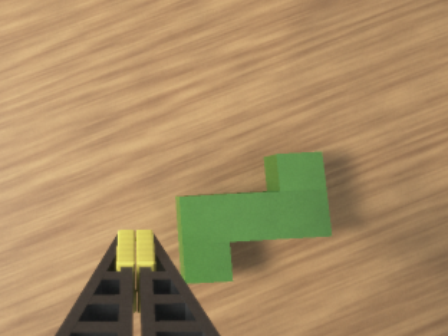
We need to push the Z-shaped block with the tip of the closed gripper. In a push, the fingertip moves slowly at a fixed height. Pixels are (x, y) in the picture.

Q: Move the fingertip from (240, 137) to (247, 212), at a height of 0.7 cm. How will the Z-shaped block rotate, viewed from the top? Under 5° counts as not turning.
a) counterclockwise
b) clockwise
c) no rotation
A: c
